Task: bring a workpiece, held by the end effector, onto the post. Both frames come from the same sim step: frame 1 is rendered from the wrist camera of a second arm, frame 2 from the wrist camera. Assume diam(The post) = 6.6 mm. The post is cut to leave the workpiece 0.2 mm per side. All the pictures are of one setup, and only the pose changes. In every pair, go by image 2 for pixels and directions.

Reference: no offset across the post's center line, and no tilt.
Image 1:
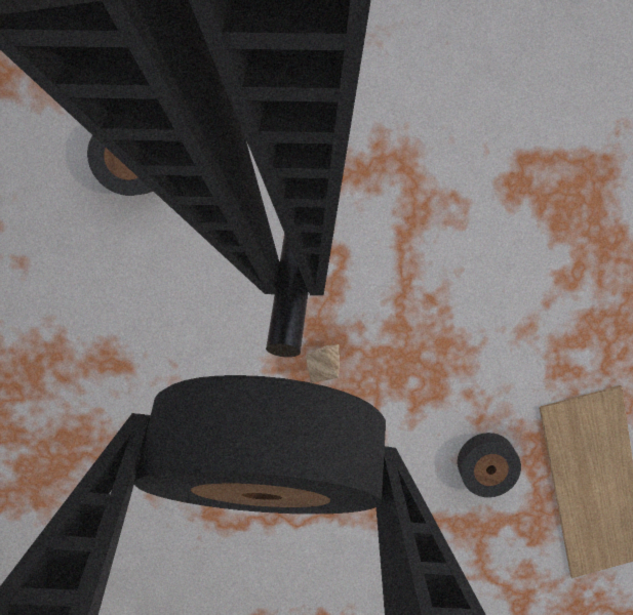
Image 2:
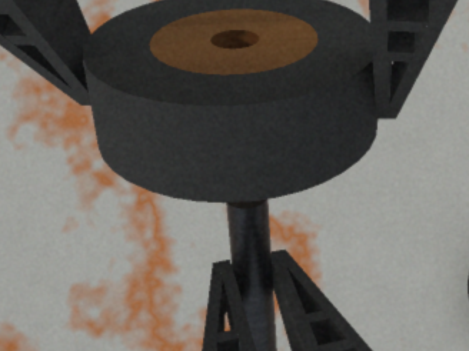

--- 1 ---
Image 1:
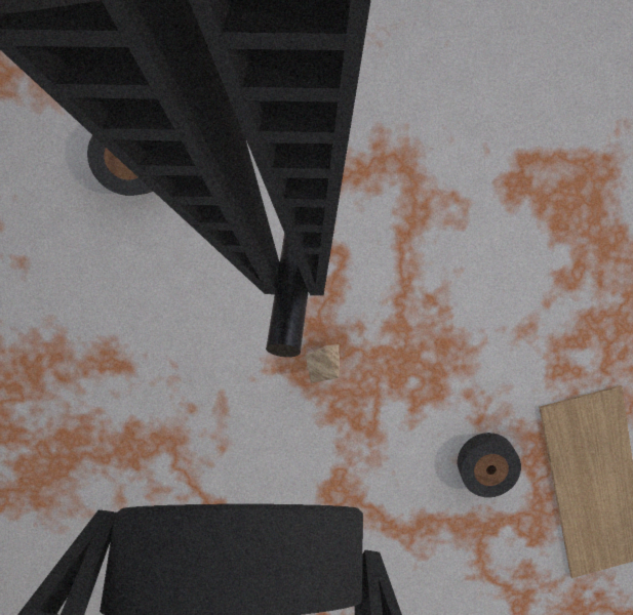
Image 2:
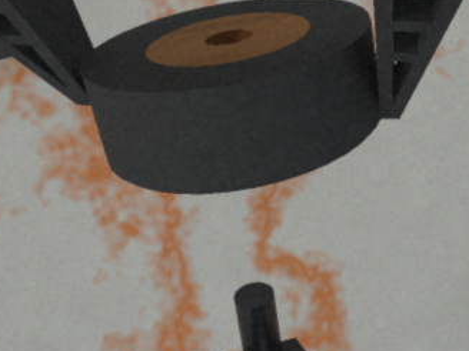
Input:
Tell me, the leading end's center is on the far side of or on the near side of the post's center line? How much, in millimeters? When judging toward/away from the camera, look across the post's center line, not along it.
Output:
far side, 3 mm

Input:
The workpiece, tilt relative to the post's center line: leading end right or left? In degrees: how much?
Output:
right, 3.5 deg
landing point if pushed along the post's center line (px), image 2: (270, 280)

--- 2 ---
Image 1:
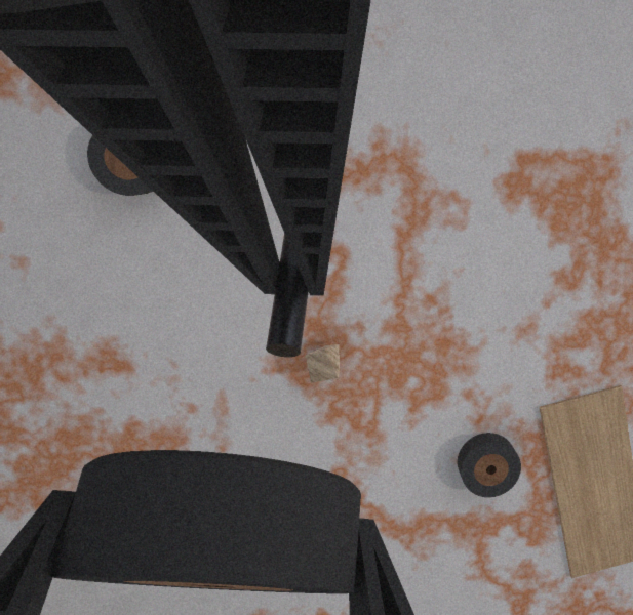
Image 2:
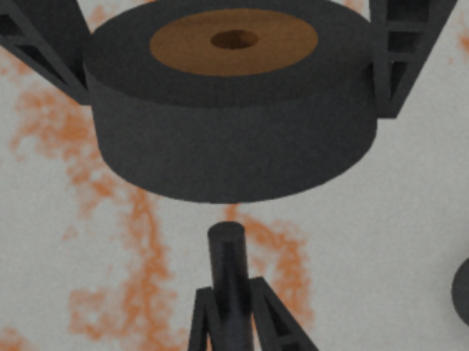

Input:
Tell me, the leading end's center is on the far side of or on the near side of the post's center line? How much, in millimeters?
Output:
near side, 11 mm

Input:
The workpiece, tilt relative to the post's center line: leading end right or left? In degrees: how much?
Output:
0.0 deg
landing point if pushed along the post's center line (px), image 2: (252, 267)

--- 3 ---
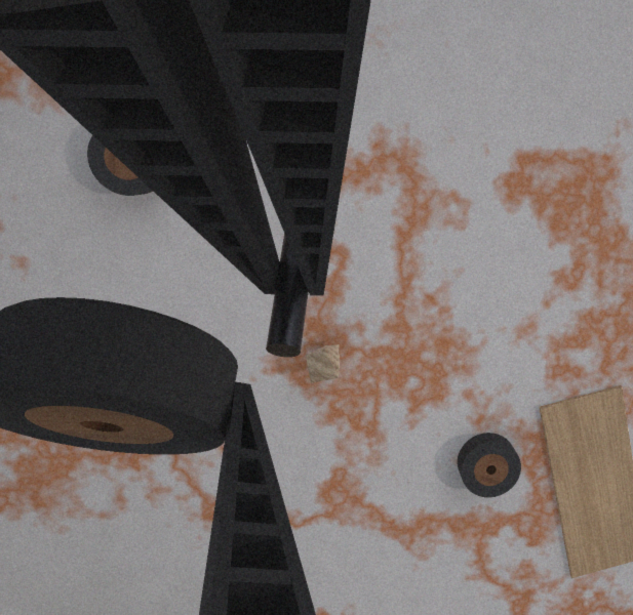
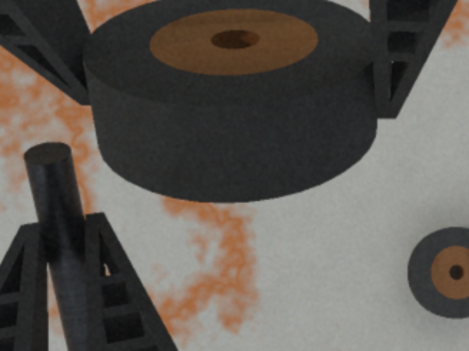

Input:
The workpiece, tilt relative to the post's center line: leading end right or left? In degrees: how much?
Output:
0.0 deg
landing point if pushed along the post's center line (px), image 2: (242, 144)

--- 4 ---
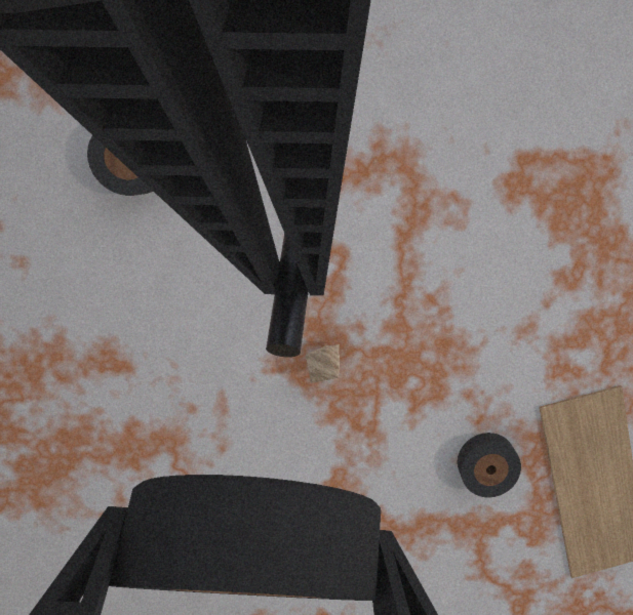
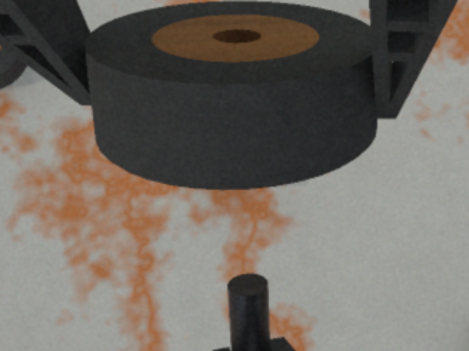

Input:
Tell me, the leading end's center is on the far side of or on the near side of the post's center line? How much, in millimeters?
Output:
0 mm

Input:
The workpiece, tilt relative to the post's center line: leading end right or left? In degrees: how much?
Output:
left, 0.3 deg
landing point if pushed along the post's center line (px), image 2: (247, 284)
